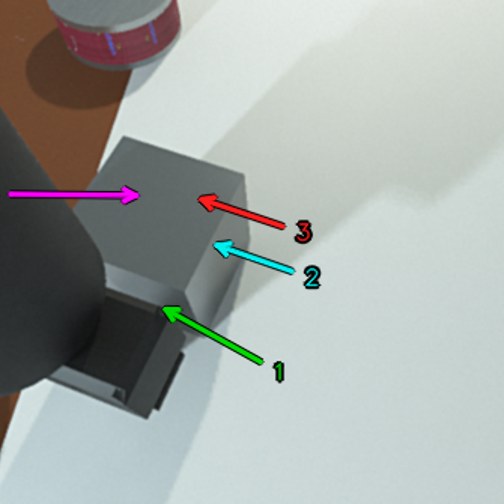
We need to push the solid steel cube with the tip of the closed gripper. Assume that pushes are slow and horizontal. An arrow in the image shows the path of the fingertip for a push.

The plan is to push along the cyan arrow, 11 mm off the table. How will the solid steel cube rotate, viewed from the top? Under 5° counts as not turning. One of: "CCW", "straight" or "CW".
CCW
